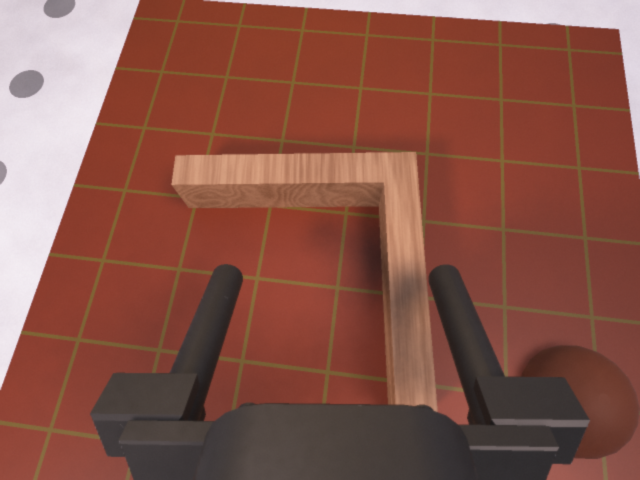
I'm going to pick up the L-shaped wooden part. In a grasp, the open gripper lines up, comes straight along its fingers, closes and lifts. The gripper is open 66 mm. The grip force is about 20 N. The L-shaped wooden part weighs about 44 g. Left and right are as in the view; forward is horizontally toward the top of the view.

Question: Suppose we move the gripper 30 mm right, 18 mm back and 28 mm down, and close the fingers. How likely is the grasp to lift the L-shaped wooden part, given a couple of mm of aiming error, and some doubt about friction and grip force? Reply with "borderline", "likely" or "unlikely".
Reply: likely

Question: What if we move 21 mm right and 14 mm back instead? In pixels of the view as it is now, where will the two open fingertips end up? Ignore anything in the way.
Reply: [301, 316] and [493, 317]

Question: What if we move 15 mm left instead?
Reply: [200, 277] and [384, 277]

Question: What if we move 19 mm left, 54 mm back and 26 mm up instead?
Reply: [140, 449] and [392, 453]

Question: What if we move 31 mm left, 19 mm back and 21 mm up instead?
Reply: [124, 321] and [342, 322]
